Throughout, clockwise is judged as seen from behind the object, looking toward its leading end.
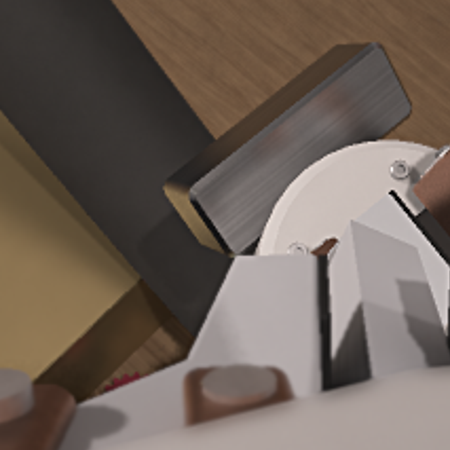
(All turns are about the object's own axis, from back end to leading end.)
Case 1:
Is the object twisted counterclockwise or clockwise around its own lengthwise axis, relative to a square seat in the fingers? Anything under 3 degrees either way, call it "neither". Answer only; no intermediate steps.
clockwise
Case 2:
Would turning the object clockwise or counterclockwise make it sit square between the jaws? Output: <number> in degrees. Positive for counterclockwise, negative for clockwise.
24
